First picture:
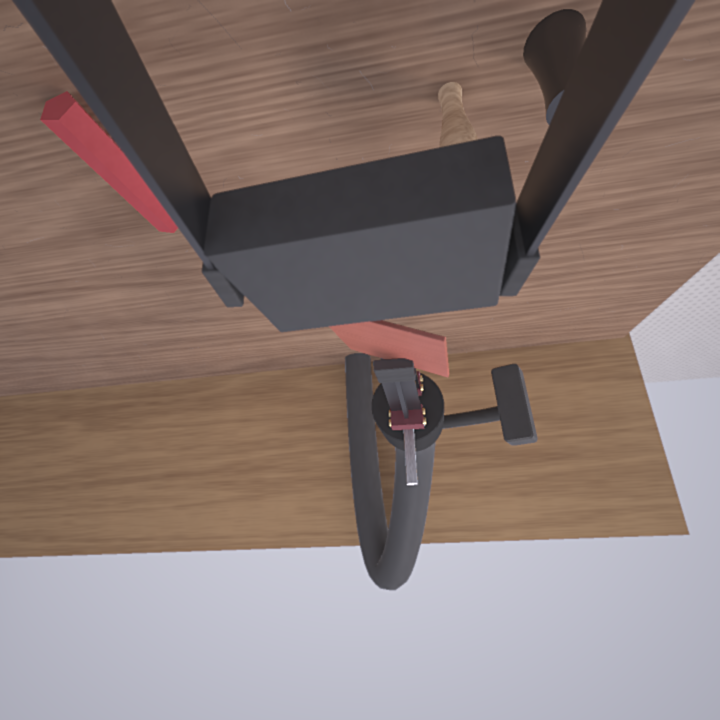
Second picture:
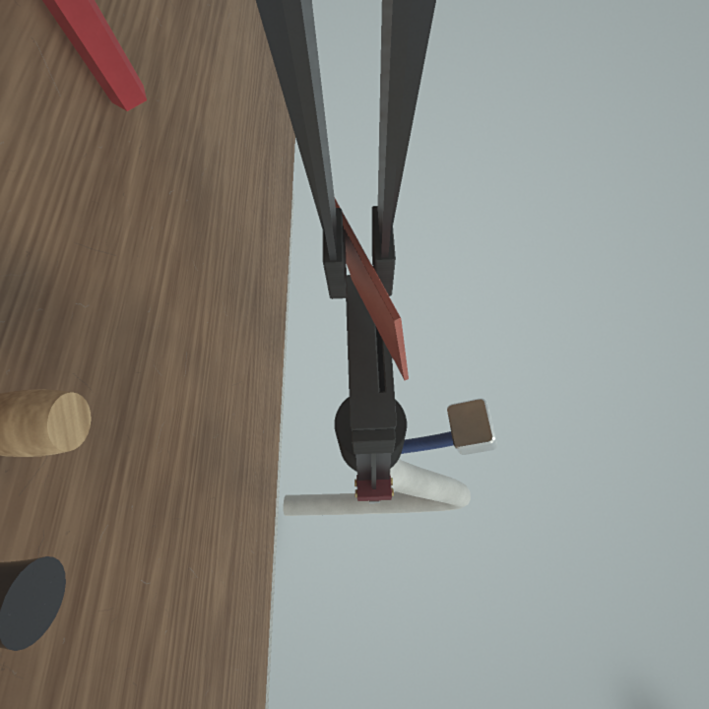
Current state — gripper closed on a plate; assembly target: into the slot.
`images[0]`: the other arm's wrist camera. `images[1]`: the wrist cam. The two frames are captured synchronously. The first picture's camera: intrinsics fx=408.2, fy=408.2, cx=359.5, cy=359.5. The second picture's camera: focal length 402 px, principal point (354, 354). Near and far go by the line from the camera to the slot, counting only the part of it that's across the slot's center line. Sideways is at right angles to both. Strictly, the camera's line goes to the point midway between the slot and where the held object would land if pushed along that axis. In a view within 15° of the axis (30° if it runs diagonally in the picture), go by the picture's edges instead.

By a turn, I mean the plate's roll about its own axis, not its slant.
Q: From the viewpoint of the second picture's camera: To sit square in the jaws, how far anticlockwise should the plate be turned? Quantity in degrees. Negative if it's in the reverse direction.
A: -22
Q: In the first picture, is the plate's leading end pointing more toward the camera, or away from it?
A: Toward
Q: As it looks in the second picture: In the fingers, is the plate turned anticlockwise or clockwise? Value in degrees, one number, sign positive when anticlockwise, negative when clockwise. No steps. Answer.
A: +22
